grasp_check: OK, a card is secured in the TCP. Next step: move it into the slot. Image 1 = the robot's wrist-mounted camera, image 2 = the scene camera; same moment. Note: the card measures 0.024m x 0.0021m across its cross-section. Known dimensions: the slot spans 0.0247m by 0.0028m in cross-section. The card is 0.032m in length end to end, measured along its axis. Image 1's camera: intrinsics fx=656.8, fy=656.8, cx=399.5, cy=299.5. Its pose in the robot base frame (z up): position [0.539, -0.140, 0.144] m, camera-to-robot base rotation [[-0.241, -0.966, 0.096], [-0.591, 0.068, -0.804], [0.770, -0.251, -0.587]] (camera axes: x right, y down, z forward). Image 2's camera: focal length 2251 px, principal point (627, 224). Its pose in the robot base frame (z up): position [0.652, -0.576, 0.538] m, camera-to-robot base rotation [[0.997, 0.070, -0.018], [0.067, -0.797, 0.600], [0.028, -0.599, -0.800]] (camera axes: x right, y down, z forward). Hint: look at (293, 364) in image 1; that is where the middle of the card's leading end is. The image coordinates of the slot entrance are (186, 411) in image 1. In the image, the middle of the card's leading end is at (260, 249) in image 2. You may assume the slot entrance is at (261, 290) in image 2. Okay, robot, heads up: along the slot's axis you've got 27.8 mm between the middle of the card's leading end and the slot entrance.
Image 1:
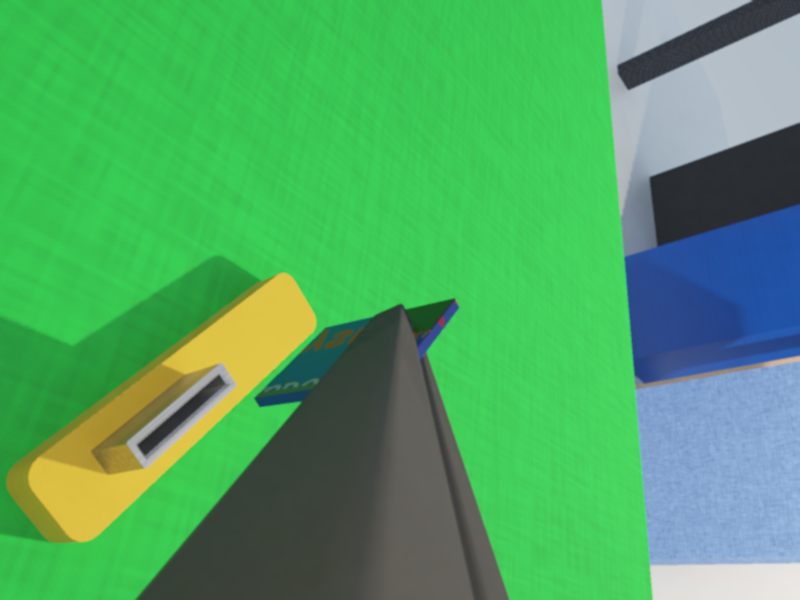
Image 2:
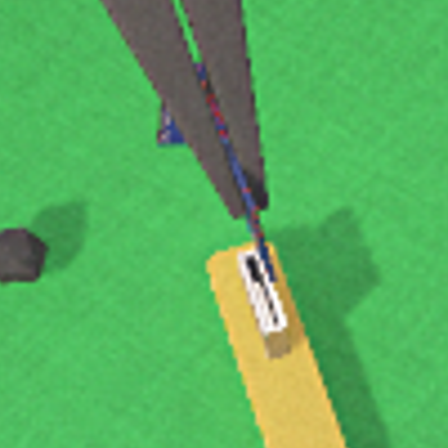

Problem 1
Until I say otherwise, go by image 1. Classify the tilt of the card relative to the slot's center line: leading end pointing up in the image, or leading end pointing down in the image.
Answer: Up
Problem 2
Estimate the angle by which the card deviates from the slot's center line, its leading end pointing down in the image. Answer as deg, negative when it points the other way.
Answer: -3.7
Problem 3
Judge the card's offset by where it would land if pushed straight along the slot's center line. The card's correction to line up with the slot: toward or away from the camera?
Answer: Toward
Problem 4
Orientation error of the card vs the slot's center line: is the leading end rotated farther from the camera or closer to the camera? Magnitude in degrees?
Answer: Closer, 0.3°
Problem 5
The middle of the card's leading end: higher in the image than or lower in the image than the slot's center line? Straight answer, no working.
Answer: Higher
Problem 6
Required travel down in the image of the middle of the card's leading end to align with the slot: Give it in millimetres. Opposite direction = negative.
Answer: 3.4
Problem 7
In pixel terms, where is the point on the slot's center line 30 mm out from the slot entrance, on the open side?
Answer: (282, 386)
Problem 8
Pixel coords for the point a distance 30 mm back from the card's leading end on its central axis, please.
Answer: (420, 340)
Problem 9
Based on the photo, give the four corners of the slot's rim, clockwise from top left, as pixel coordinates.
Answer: (138, 444), (220, 373), (227, 383), (146, 455)
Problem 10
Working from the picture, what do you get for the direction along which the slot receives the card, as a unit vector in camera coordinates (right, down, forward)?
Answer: [-0.77, 0.25, 0.59]
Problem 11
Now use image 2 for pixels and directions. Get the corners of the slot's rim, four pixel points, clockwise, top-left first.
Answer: (244, 257), (254, 254), (278, 323), (268, 326)
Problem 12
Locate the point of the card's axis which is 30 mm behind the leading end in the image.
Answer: (241, 181)
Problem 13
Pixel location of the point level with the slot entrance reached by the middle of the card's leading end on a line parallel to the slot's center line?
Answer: (270, 309)
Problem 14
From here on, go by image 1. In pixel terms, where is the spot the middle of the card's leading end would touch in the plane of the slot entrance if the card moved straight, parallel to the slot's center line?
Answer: (207, 389)
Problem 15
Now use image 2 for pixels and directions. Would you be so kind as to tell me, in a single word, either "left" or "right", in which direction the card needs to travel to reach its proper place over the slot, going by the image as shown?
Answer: left
